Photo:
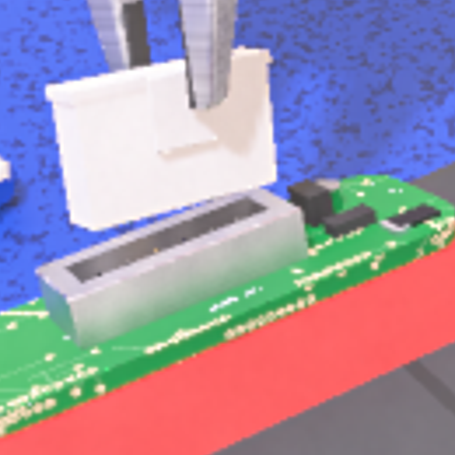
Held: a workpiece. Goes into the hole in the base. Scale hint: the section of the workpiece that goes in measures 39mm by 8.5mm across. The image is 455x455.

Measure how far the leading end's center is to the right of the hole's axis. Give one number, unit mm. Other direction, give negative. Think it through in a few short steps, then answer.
Leading end at (177, 201), hole at (168, 237)
Gap along the axis ≈ 9.3 mm
Pushed straight in, it lands at (187, 247)
Its miss has a component of 16.7 px to the right
Scale that way ≈ 5.35 px/mm
Offset = 16.7 / 5.35 = 3.1 mm
Answer: 3.1
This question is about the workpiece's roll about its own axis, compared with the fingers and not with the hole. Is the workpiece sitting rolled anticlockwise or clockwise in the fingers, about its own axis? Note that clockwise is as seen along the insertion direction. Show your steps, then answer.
Across its leading end, its midline runs from (82, 227) to (263, 178)
Square in the fingers, that would run from (102, 232) to (242, 174)
So it's rolled about 17° clockwise
Answer: clockwise
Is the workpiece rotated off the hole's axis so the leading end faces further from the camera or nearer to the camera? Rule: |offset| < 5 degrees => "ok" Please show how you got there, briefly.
Leading end at (177, 201)
20 mm back along its center line: (163, 91)
If it were straight, that would be at (153, 96)
The difference has a component of 4.5 px further from the camera
At about 1.78 px/mm, that's 4.5 / 1.78 = 2.5 mm
Its tail end leans asin(2.5 / 20) = 7° that way, so its leading end points nearer to the camera
Answer: nearer
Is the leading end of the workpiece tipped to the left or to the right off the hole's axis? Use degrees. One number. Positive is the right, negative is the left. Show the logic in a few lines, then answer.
Leading end at (177, 201)
20 mm back along its center line: (163, 91)
If it were straight, that would be at (153, 96)
The difference has a component of 11.8 px to the right
At about 5.75 px/mm, that's 11.8 / 5.75 = 2.1 mm
Its tail end leans asin(2.1 / 20) = 6° that way, so its leading end points to the left
Answer: -6
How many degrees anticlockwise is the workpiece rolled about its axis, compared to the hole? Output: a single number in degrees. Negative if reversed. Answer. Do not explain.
8
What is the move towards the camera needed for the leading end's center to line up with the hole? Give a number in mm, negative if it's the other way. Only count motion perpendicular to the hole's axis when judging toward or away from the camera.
-6.4
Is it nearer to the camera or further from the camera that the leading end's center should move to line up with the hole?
further
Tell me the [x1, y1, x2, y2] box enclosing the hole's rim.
[63, 196, 269, 283]
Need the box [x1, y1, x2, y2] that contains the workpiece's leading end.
[71, 175, 277, 232]
